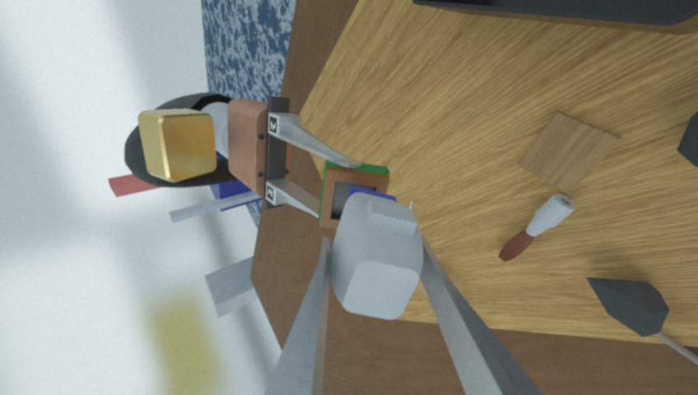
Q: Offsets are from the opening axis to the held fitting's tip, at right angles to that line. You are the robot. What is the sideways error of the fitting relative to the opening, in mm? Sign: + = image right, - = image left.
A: +7.6 mm
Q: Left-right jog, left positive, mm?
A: 7.6 mm
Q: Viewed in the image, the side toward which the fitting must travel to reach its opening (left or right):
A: Left
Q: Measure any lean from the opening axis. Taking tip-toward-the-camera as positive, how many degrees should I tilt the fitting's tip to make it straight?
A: -2.4 degrees
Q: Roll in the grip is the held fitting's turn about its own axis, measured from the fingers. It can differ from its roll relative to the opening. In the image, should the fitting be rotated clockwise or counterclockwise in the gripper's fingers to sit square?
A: counterclockwise
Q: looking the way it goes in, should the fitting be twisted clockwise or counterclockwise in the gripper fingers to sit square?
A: counterclockwise
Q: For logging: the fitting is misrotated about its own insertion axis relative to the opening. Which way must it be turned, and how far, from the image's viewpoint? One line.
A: counterclockwise 7.2 degrees
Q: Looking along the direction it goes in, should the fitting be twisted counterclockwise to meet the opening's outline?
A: Yes.
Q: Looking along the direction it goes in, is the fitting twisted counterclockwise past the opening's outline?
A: No.
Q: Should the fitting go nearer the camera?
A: No
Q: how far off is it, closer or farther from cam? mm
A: closer, 5.0 mm
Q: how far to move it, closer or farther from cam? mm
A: farther, 5.0 mm
